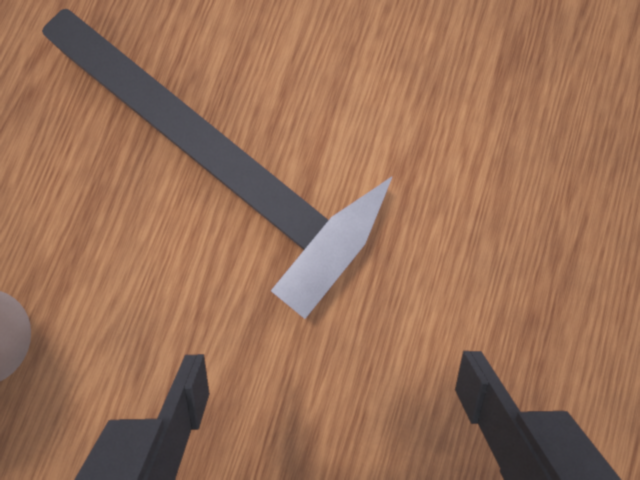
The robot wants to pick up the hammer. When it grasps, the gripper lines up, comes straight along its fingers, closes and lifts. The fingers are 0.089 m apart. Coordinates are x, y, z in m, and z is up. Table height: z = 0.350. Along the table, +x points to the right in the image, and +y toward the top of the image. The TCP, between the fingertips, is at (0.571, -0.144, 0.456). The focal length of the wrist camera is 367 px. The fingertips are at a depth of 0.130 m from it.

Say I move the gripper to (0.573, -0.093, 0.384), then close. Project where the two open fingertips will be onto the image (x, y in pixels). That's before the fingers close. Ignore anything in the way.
(248, 247) and (405, 247)

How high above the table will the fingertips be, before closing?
0.034 m

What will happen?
The fingers miss it, and close on air.

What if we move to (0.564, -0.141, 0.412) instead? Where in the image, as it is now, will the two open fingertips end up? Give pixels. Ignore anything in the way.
(216, 344) and (404, 341)

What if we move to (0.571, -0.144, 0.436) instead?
(220, 361) and (438, 358)

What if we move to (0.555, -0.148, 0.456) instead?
(161, 384) and (414, 380)

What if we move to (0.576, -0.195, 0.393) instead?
(247, 446) and (421, 442)
